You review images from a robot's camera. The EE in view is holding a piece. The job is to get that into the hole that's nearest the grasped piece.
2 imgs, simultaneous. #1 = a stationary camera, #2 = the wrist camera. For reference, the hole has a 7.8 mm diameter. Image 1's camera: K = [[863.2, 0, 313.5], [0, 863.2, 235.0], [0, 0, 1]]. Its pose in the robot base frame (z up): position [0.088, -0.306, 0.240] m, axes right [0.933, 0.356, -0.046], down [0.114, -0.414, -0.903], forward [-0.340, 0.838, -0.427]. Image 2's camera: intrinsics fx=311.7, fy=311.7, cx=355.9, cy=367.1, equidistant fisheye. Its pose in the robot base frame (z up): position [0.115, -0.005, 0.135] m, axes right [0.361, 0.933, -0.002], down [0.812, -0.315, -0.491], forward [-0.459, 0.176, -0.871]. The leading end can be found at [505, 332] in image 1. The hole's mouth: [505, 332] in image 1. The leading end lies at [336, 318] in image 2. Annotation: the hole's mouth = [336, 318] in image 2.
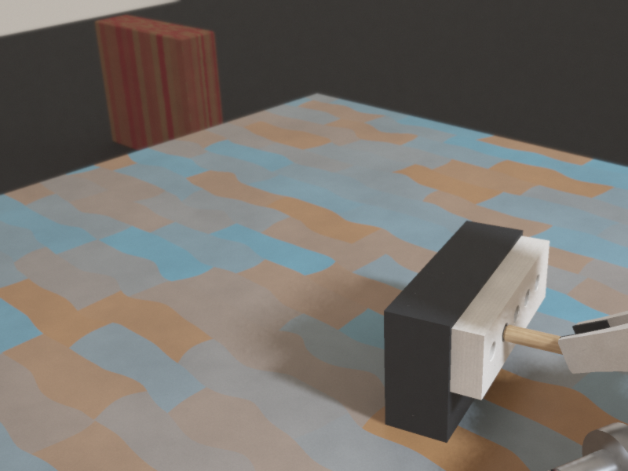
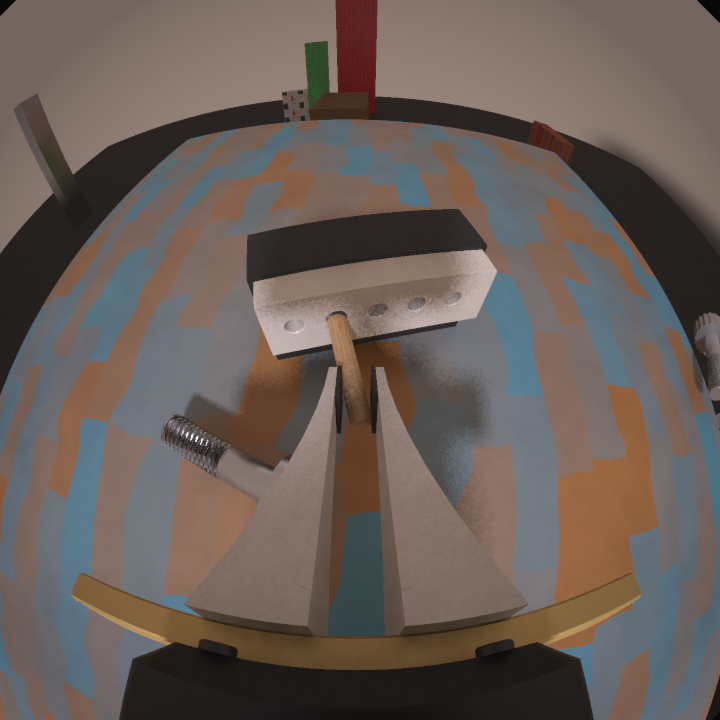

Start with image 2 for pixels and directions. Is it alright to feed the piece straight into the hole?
Yes. It's lined up and straight, so slide it straight in.
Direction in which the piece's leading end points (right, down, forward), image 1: [-0.87, -0.17, 0.46]
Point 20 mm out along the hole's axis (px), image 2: [347, 362]
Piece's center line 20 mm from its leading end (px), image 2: [347, 363]
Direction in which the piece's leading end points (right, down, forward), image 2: [-0.22, -0.85, 0.48]
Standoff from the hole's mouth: 0.2 mm
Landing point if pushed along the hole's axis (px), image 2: [336, 318]
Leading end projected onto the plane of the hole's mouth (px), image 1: [505, 332]
